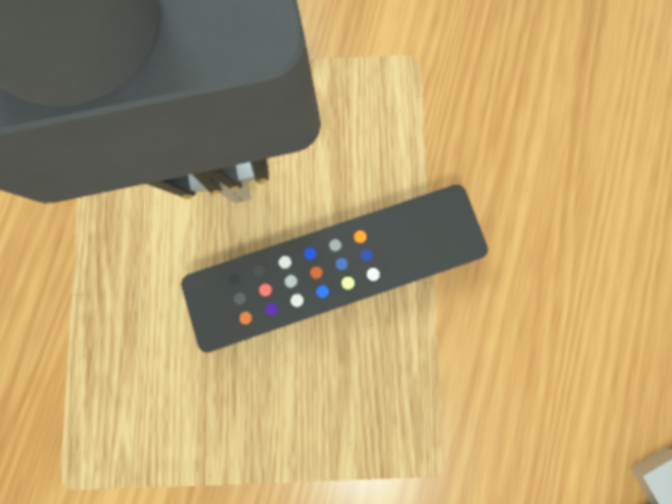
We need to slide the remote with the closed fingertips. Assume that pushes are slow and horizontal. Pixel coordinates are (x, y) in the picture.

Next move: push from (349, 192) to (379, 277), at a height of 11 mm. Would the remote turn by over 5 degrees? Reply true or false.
true
